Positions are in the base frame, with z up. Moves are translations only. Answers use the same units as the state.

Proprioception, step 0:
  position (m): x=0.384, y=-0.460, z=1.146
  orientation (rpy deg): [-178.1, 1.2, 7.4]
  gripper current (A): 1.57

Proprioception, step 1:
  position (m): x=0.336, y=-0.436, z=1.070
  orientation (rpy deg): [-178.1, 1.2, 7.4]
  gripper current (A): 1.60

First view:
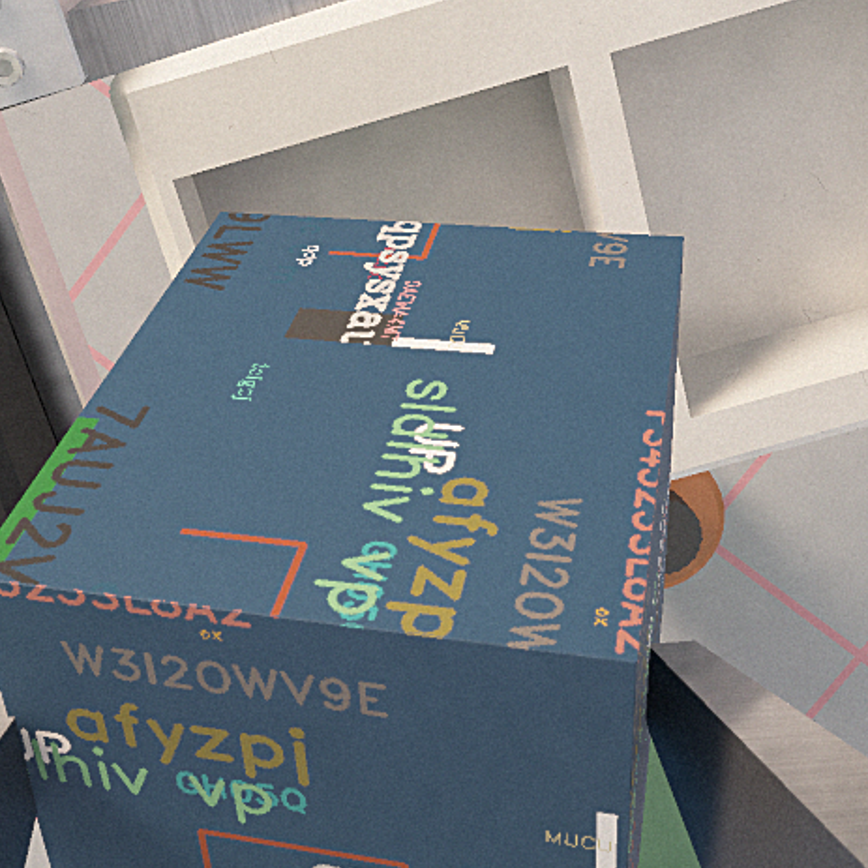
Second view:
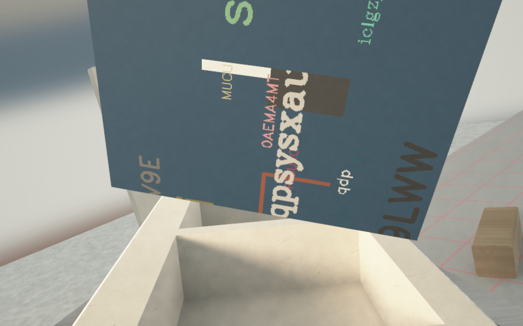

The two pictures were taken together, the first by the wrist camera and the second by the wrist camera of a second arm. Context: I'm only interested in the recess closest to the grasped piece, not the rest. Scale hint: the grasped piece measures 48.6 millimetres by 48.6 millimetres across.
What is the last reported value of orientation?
[-178.1, 1.2, 7.4]
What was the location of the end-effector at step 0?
x=0.384, y=-0.460, z=1.146
